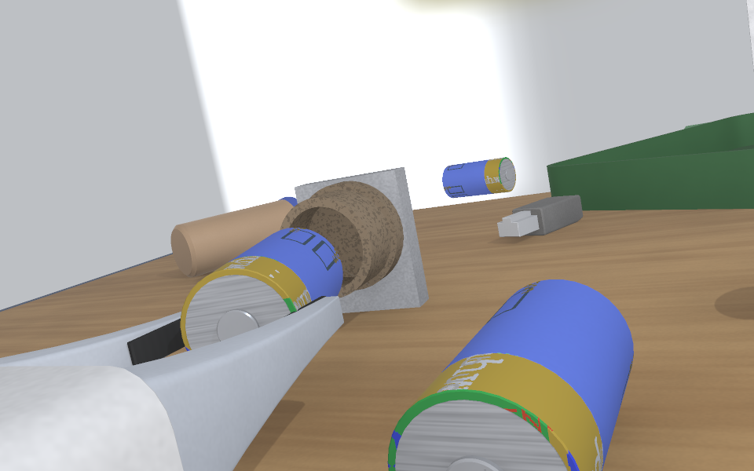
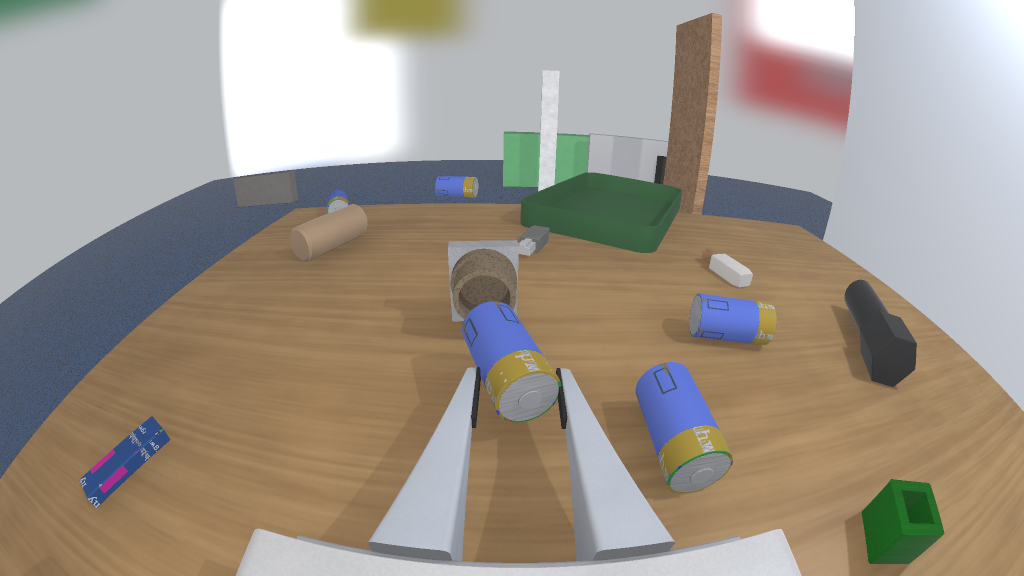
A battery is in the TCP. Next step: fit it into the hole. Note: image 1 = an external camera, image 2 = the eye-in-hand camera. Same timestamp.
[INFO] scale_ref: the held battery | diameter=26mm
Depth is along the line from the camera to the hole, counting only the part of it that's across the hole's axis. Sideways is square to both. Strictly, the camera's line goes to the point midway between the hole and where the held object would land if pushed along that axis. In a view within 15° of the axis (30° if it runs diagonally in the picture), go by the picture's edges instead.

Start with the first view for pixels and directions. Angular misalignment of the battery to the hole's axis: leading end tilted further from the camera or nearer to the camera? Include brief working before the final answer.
Leading end at (297, 272)
50 mm back along its center line: (239, 329)
If it were straight, that would be at (184, 333)
The difference has a component of 45.0 px nearer to the camera
At about 3.7 px/mm, that's 45.0 / 3.7 = 12.2 mm
Its rear end leans asin(12.2 / 50) = 14° that way, so its leading end points further from the camera
=> Further
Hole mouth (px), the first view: (323, 248)
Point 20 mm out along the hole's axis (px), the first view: (292, 264)
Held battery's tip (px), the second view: (489, 325)
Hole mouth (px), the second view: (484, 299)
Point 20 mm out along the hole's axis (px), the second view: (485, 320)
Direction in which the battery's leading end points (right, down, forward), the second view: [-0.34, -0.46, 0.82]
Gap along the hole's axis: 20.7 mm
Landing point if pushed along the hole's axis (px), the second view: (488, 302)
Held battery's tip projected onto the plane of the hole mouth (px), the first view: (330, 255)

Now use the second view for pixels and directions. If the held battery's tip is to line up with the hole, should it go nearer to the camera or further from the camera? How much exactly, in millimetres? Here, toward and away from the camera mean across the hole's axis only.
Nearer, 2.3 mm

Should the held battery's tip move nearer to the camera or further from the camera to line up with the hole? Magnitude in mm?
Nearer, 2.3 mm

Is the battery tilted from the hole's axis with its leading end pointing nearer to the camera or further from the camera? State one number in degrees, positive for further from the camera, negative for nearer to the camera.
-1
